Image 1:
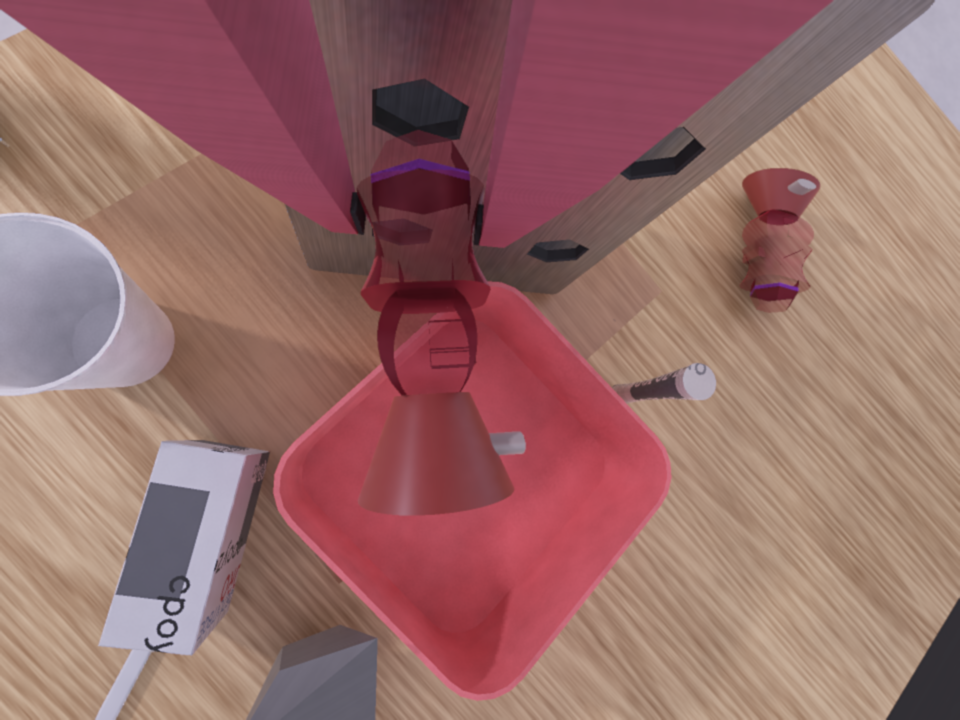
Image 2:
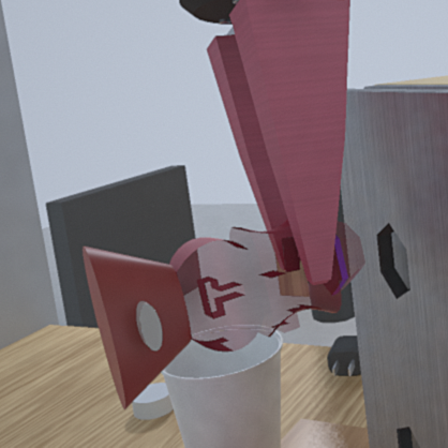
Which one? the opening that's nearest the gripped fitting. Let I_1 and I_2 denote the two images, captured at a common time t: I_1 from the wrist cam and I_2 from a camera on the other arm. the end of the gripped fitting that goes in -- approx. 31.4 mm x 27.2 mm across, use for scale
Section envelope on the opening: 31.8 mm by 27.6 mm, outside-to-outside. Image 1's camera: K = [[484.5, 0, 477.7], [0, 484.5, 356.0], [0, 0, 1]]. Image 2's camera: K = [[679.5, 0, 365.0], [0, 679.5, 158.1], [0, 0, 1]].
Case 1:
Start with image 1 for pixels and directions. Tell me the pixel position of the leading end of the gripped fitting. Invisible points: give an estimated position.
[419, 150]
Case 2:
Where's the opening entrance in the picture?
[419, 116]
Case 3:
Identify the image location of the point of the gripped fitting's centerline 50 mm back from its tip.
[428, 316]
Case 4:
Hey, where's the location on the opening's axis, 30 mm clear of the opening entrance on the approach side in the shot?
[413, 203]
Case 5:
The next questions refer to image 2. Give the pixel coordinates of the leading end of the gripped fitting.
[352, 248]
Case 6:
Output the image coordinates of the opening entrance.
[392, 261]
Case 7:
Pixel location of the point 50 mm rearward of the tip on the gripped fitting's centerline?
[237, 285]
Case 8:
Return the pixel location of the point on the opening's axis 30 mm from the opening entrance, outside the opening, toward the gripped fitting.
[326, 276]
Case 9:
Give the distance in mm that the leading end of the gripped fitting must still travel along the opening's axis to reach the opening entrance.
17.8 mm
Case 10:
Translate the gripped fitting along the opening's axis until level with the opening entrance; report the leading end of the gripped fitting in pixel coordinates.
[390, 240]
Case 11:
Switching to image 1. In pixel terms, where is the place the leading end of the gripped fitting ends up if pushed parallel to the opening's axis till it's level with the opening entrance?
[423, 96]
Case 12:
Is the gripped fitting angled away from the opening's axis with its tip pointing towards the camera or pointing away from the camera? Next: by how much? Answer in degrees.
Towards, 3 degrees
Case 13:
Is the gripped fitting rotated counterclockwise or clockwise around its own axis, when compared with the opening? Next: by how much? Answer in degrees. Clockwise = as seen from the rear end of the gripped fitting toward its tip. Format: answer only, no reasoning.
Counterclockwise, 8 degrees
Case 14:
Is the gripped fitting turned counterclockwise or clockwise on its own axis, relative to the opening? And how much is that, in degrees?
Counterclockwise, 8 degrees
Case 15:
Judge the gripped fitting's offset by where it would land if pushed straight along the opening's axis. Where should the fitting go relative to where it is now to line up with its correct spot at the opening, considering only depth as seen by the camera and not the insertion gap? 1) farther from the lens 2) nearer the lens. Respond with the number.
1
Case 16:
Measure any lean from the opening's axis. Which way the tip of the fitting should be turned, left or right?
It should be turned to the right.
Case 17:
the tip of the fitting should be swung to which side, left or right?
right
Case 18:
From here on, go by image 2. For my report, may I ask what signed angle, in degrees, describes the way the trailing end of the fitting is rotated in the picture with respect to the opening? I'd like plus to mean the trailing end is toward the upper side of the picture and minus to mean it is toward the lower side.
-5°
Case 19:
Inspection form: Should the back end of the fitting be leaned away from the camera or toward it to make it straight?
The back end should be leaned 5° away from the camera.
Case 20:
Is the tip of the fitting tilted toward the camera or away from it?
away
